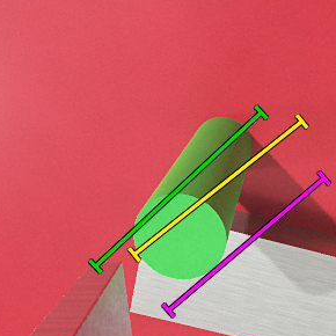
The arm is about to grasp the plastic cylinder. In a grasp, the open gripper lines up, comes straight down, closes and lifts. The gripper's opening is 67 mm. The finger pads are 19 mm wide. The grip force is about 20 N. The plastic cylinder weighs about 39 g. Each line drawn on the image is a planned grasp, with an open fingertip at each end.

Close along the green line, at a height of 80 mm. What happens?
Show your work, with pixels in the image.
Open fingertips: (95, 266) and (261, 112)
Way in: clear.
The fingers overlap it by 16 mm from their tips.
Width at the pads: 23 mm
Once gripped, the pads press on it head-on.
Weight: about 39 g
Center of mass: (206, 181), 6 mm horizontally from the middle of where it's gripped
The pads can hold that.
Answer: It's held firmly, and lifts cleanly.
